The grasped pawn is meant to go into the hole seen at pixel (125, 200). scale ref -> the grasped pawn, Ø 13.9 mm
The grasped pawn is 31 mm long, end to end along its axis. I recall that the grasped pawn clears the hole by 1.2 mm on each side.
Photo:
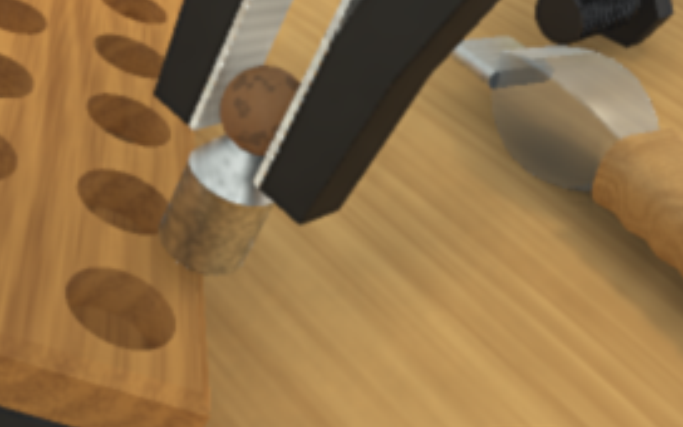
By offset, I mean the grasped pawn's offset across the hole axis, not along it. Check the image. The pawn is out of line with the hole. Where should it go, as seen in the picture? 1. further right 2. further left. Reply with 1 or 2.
2

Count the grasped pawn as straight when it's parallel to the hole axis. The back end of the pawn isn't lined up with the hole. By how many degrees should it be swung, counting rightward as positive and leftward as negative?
+2°

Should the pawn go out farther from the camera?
Yes

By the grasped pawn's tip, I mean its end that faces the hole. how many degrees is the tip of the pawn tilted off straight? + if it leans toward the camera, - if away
-3°

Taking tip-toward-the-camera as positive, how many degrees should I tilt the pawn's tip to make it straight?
3 degrees

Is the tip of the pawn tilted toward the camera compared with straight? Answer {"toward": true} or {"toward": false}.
{"toward": false}
